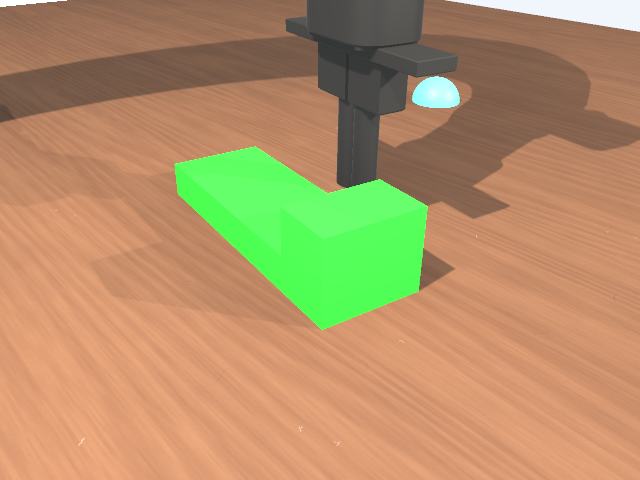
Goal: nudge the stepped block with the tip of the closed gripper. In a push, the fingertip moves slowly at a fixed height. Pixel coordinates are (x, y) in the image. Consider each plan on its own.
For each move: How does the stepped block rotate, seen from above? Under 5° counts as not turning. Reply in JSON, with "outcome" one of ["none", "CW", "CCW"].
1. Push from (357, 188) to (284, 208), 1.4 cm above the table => {"outcome": "CCW"}
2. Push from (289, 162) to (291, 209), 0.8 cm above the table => {"outcome": "CCW"}
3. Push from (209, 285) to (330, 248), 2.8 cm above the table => {"outcome": "CCW"}
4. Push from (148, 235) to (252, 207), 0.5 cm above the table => {"outcome": "CW"}
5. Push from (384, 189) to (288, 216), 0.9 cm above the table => {"outcome": "CCW"}
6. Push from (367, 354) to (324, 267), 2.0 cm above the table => {"outcome": "none"}
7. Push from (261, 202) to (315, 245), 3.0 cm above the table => {"outcome": "CCW"}
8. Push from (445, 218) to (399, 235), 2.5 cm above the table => {"outcome": "CW"}
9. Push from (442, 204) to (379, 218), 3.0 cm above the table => {"outcome": "CW"}
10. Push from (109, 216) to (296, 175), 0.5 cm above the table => {"outcome": "CW"}
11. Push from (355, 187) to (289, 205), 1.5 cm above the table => {"outcome": "CCW"}
